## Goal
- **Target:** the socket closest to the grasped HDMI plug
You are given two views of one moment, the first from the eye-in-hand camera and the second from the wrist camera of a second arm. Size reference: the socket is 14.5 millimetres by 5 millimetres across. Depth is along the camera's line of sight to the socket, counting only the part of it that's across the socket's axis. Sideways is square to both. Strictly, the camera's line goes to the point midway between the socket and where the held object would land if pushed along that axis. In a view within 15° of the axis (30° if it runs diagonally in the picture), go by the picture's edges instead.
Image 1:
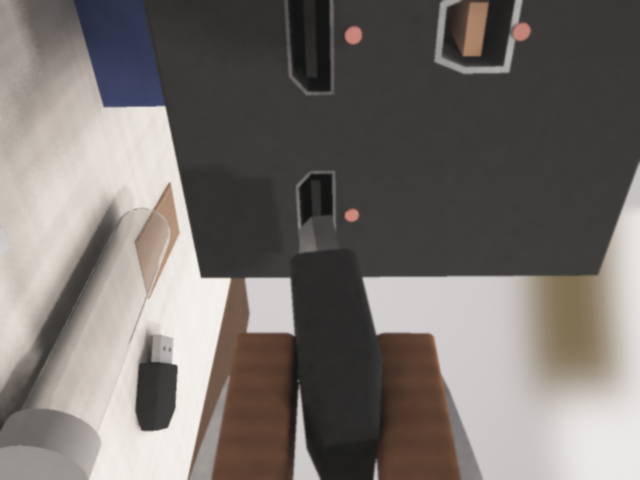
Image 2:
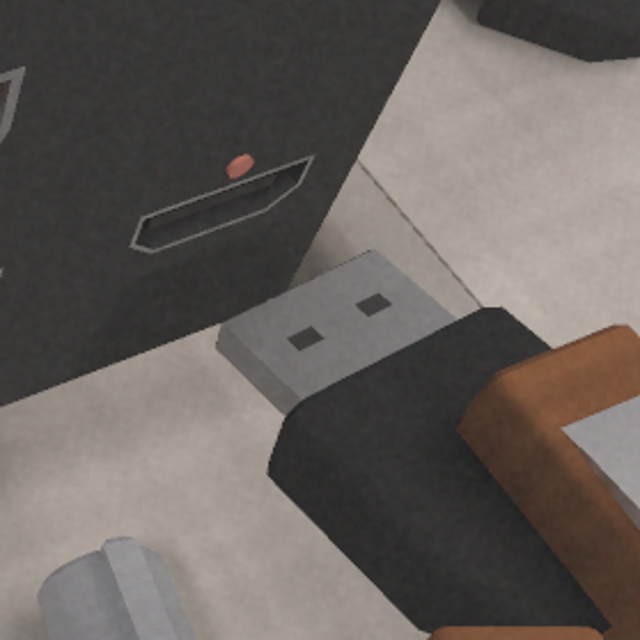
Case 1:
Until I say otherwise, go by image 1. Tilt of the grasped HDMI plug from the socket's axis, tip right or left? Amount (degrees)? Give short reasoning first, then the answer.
Tip at (315, 254)
20 mm back along its center line: (336, 378)
If it were straight, that would be at (310, 369)
The difference has a component of 25.8 px right
At about 9.04 px/mm, that's 25.8 / 9.04 = 2.9 mm
Its back end leans asin(2.9 / 20) = 8° that way, so its tip points left
Answer: Left, 8°
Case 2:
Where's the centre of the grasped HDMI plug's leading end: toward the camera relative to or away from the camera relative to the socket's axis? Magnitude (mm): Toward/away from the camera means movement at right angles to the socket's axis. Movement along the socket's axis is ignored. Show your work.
Image 1: tip at (315, 254), socket at (316, 214)
Image 2: tip at (290, 304), socket at (218, 209)
Let g be the gap along the axis, d the offset away from image 1's camera, and s the offset to the right in image 1
s ≈ 0.1 mm
In image 1 it looks 5.4 mm out along the axis: 0.58 g + 0.82 d = 5.4
In image 2 it looks 8.6 mm out along the axis: 0.91 g + 0.26 d - 0.33 s = 8.6
Solving: g = 9.5 mm, d = -0.2 mm
Answer: Toward, 0.2 mm
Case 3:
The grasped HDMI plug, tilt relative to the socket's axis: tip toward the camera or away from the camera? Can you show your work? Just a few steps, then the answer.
If it were straight, the grasped HDMI plug would be seen about 39° from end-on
It's seen about 45° from end-on
Its back end leans 45 - 39 = 6° away from the camera, so its tip points toward the camera
Answer: Toward
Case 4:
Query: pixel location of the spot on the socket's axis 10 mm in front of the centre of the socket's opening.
(314, 256)
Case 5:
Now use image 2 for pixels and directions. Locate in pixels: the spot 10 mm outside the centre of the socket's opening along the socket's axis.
(295, 308)
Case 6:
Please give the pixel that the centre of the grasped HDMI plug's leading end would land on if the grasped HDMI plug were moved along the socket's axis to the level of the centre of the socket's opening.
(217, 209)
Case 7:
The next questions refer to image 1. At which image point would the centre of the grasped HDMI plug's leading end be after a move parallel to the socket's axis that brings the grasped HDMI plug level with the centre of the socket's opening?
(317, 214)
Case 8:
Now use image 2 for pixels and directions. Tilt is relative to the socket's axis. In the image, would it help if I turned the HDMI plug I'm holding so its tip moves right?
Yes
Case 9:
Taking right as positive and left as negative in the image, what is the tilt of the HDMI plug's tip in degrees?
-9°
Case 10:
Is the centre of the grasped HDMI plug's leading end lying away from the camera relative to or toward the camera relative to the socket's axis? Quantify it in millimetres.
Toward, 0.1 mm
